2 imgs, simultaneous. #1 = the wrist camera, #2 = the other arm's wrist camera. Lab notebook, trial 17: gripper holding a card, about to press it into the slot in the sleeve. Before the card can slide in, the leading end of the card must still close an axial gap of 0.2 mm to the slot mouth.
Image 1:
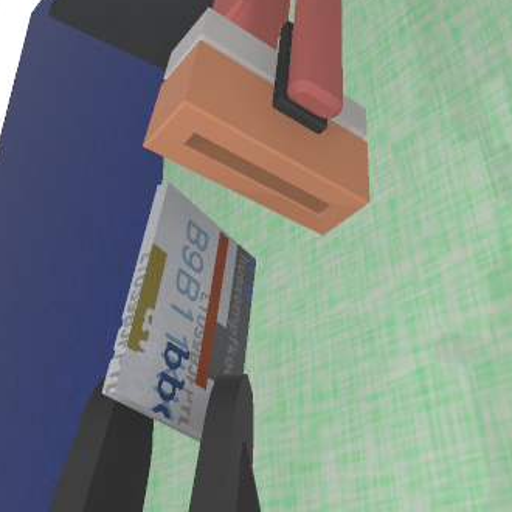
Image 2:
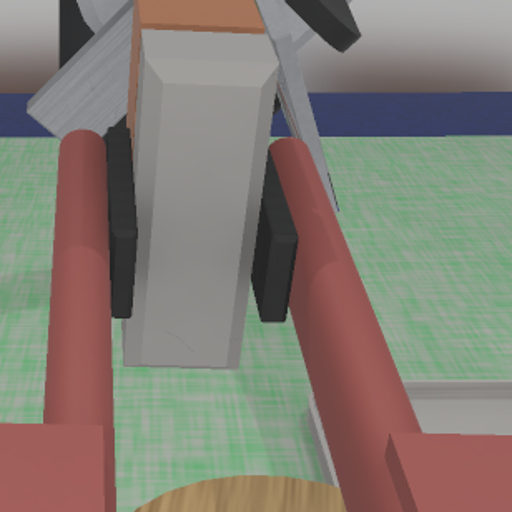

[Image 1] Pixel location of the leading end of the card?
(210, 224)

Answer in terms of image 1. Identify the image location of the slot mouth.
(261, 177)

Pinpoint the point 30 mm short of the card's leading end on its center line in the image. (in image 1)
(177, 410)

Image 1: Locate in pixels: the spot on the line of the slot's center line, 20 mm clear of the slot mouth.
(247, 295)

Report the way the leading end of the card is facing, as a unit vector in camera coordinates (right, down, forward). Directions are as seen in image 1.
[0.00, -0.72, 0.69]

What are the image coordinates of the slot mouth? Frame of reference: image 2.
(178, 122)

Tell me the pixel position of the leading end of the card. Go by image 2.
(307, 129)

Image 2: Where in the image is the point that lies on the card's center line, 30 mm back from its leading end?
(268, 34)

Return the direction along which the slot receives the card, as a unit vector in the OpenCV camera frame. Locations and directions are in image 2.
[0.03, 0.46, -0.89]

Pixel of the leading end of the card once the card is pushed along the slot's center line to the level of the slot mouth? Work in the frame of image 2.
(308, 130)

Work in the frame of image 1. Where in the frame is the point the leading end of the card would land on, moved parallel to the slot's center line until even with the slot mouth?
(210, 223)

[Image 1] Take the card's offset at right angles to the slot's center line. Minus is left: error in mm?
-6.8 mm

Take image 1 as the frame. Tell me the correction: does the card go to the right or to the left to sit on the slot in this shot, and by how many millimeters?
To the right, 6.8 millimeters

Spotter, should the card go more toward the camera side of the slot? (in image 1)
Yes

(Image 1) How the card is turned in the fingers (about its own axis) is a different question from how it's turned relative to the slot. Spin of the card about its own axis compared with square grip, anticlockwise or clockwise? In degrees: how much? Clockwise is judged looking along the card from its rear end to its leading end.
anticlockwise, 28°

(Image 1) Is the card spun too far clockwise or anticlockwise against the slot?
clockwise

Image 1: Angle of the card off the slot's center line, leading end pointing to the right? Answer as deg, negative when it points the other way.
0

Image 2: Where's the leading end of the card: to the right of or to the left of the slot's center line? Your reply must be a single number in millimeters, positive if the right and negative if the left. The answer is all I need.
+13.8

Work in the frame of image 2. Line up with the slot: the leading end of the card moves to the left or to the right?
left
